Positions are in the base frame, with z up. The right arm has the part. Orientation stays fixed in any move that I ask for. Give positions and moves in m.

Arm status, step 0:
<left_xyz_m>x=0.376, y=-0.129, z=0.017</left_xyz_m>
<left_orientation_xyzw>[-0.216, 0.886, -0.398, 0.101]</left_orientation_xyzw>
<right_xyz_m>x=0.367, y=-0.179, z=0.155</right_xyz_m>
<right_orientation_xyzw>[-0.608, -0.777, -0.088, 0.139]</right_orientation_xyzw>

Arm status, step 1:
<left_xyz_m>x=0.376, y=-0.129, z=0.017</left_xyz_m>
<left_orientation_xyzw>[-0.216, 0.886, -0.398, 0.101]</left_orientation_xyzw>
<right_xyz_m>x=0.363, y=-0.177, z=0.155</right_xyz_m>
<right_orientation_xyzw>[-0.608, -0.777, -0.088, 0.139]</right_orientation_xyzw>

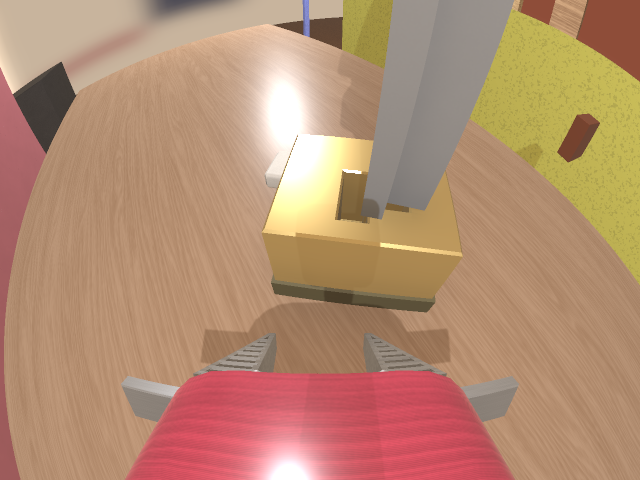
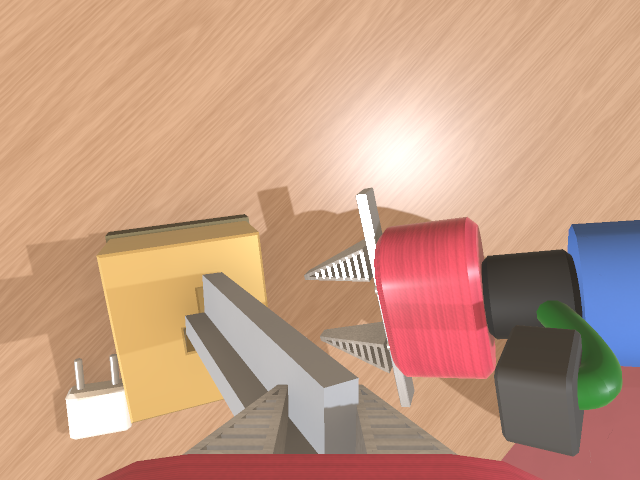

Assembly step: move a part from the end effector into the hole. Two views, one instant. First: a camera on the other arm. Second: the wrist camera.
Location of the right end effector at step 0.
x=0.367, y=-0.179, z=0.155

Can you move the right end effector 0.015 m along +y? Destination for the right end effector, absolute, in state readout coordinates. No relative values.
x=0.363, y=-0.162, z=0.155
